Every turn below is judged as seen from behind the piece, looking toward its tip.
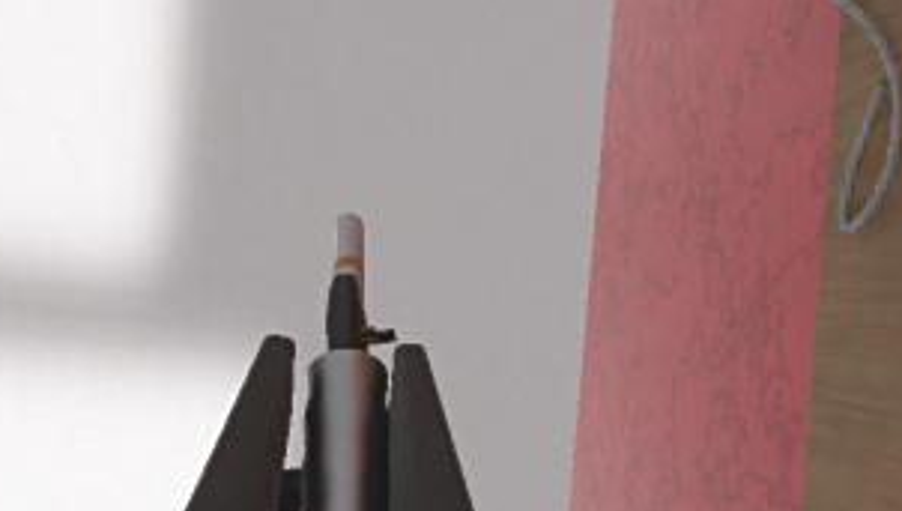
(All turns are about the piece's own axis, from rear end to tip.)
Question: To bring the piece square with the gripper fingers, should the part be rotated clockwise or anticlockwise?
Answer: Clockwise
